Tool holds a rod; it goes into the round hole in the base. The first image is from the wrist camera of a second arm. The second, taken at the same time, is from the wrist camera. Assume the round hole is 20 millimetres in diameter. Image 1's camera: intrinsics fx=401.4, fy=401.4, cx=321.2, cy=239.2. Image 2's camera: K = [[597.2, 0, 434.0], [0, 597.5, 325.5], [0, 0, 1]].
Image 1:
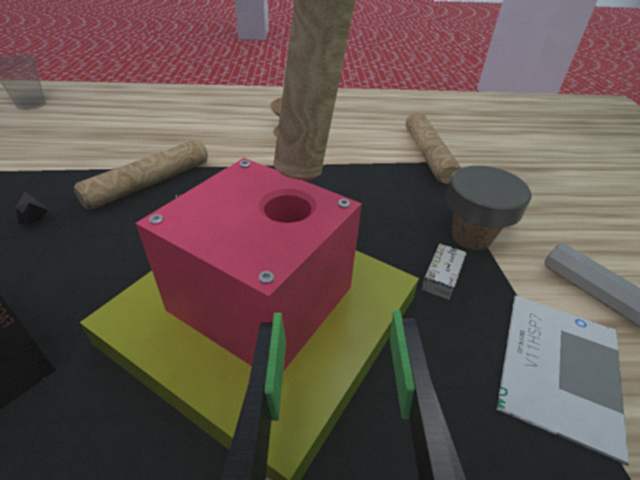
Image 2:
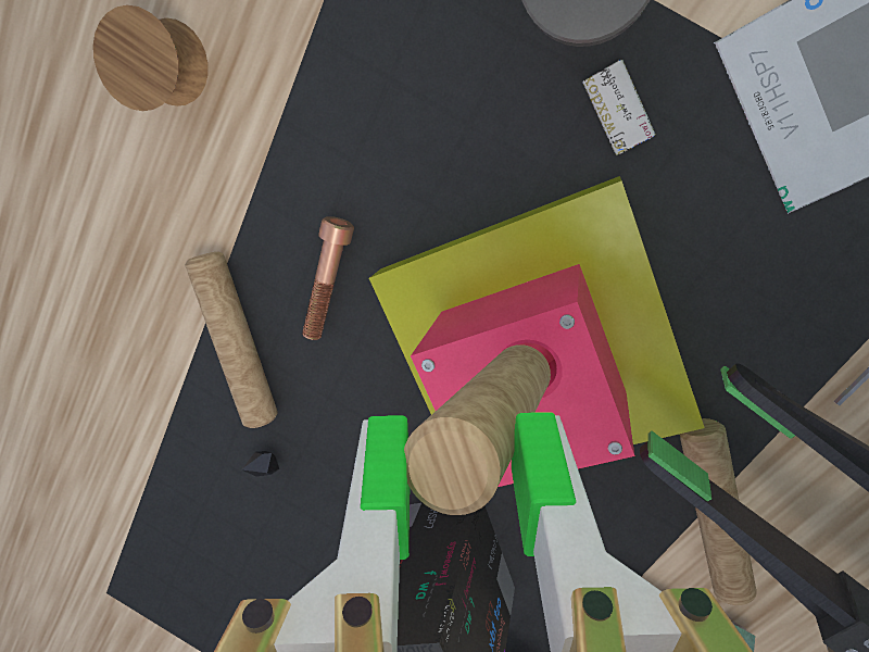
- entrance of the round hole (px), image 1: (287, 204)
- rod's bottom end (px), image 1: (296, 172)
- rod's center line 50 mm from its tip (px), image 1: (319, 36)
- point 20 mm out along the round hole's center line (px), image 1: (286, 162)
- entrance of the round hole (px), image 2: (528, 370)
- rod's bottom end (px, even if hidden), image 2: (522, 372)
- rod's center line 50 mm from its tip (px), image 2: (493, 409)
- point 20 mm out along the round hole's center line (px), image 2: (523, 394)
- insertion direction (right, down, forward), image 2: [0.23, -0.34, 0.91]
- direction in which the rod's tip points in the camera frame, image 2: [0.29, -0.12, 0.95]
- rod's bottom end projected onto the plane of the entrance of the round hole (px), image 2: (525, 356)
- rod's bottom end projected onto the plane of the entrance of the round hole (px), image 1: (296, 199)

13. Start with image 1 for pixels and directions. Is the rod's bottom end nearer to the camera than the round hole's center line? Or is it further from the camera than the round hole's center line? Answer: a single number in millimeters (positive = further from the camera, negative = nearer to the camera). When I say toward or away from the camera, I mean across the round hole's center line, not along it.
3.8

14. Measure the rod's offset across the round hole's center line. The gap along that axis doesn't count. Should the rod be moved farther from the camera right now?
No

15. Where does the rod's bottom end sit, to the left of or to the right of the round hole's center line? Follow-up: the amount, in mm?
right, 3.9 mm

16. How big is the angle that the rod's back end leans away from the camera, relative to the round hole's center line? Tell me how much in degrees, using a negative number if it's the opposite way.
9

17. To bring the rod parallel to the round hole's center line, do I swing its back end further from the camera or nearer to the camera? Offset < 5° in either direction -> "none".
nearer
